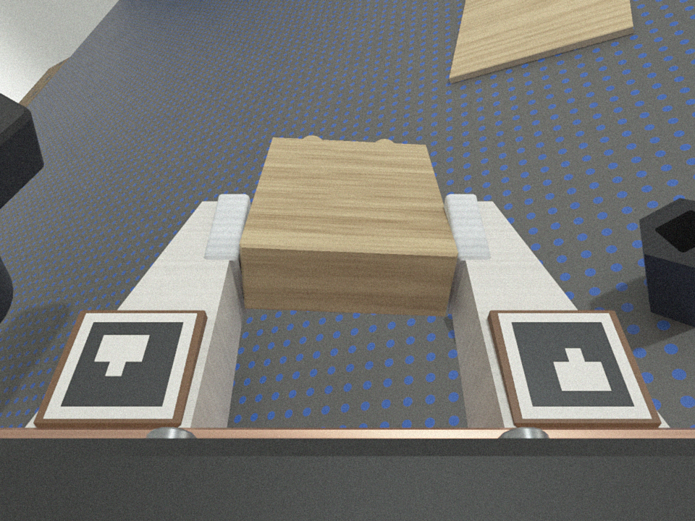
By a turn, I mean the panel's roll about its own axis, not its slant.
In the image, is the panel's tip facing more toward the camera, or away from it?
Away
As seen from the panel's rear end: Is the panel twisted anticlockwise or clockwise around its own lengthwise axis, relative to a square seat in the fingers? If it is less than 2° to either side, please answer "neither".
Clockwise
